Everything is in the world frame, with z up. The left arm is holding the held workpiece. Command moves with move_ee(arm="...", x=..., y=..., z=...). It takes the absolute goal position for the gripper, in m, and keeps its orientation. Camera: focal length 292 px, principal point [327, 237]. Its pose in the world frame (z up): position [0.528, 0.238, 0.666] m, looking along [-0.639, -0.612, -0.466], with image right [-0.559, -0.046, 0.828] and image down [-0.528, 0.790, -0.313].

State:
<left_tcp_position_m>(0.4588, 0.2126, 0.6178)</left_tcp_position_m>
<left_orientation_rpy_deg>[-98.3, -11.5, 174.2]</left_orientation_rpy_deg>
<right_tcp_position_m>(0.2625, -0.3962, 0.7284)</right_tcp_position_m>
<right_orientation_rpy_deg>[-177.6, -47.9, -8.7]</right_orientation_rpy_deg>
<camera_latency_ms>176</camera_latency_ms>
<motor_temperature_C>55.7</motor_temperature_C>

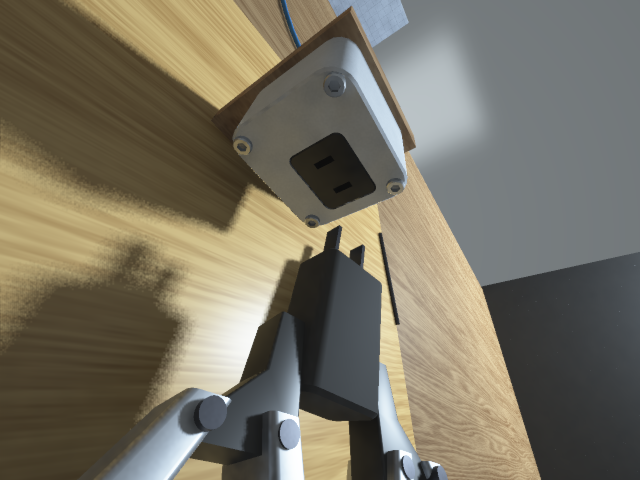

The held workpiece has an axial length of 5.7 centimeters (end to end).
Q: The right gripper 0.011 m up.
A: move_ee(arm="right", x=0.2625, y=-0.3962, z=0.7394)
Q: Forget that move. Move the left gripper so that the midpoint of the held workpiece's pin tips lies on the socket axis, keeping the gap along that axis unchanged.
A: move_ee(arm="left", x=0.4764, y=0.2108, z=0.6218)
